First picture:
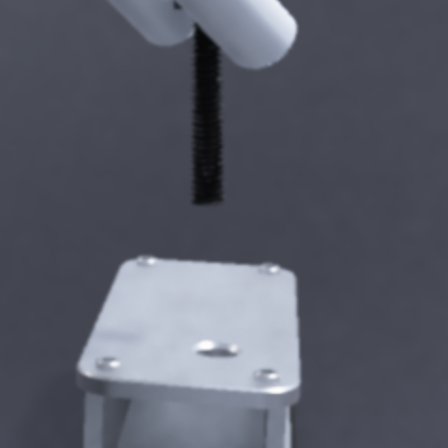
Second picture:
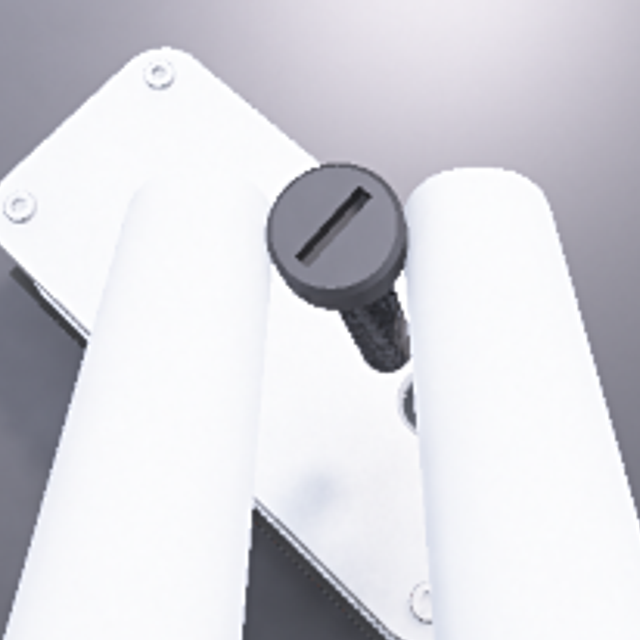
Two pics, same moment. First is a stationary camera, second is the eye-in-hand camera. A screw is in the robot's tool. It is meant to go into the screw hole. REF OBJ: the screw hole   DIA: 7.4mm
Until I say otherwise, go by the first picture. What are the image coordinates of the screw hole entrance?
[216, 350]
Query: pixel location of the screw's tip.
[208, 204]
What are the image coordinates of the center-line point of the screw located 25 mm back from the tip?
[207, 60]
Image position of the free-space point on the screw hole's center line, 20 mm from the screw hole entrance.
[222, 238]
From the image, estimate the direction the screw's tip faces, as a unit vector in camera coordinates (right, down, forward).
[0.02, 0.99, 0.11]
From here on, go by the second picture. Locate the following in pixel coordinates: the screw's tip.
[387, 346]
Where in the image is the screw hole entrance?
[432, 402]
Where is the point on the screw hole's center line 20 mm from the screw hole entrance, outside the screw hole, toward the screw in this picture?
[433, 362]
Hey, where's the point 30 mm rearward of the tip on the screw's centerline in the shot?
[348, 258]
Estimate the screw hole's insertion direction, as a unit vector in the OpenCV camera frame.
[0.06, 0.49, 0.87]
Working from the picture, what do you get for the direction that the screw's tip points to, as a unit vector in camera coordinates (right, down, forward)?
[0.15, 0.48, 0.86]
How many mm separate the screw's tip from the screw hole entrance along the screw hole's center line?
25 mm
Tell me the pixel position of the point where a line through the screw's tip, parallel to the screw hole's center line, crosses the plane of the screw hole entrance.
[392, 398]
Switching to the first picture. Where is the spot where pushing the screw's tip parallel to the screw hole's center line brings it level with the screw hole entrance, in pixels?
[201, 342]
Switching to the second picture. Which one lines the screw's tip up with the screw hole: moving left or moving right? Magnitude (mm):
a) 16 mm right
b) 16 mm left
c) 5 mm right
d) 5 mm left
c
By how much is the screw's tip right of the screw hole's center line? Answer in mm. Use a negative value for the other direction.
-5
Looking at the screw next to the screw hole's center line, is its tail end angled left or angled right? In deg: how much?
Left, 5 deg
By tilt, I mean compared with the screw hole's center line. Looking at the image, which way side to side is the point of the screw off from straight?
Right
